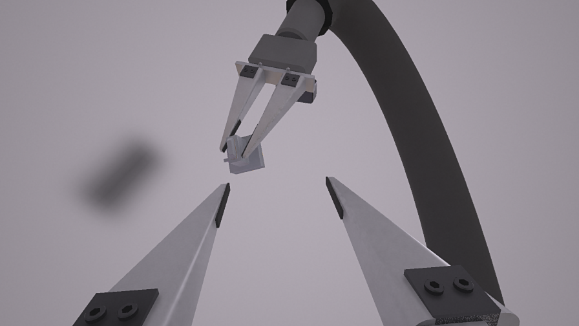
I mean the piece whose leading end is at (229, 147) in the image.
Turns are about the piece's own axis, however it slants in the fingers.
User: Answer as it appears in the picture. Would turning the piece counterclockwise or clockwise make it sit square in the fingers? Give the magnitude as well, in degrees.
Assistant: Clockwise, 28.4°
